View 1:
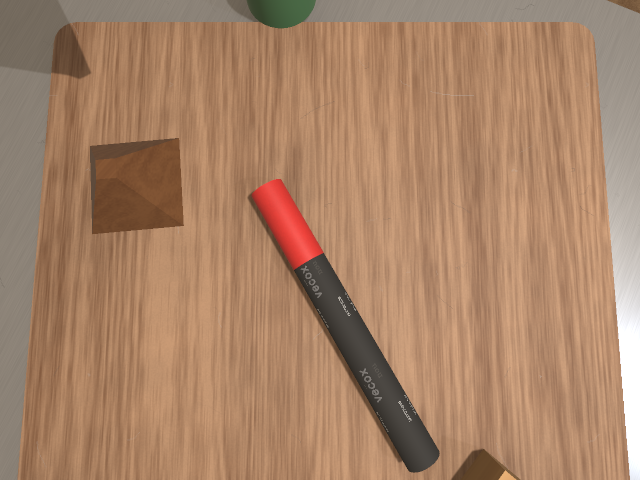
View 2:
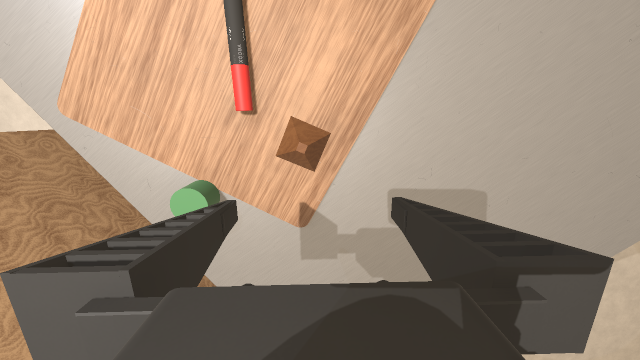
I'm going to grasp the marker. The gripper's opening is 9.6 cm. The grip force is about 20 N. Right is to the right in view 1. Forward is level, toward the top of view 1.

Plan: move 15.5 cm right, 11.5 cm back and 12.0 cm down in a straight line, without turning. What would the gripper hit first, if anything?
The table
